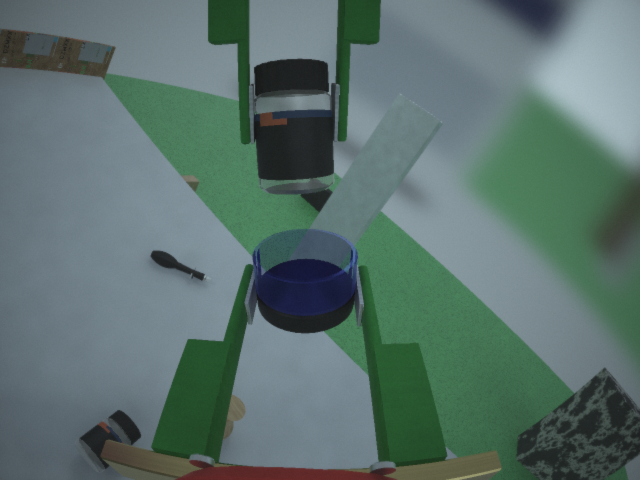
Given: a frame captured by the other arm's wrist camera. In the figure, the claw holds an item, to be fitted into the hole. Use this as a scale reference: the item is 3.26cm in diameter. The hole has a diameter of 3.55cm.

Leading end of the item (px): (297, 187)
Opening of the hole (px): (305, 251)
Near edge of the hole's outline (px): (306, 279)
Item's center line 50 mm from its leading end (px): (291, 72)
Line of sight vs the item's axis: 80°
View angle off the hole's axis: 60°
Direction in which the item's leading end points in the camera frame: [0.04, 0.94, 0.33]
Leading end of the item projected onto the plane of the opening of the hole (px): (297, 216)
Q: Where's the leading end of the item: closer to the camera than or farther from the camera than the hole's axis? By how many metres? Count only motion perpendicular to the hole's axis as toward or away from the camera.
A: Farther, 0.0312 m
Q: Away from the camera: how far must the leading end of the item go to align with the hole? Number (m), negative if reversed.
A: -0.0312
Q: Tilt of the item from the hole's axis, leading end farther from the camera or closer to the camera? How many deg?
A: Closer, 9°
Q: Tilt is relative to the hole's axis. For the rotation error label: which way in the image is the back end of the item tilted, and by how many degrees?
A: Left, 2°
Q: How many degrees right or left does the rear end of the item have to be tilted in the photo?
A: 2° right.
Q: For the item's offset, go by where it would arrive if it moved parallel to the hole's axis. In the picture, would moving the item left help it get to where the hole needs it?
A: No
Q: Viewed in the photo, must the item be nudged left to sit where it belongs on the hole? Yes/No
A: No
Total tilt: 9°
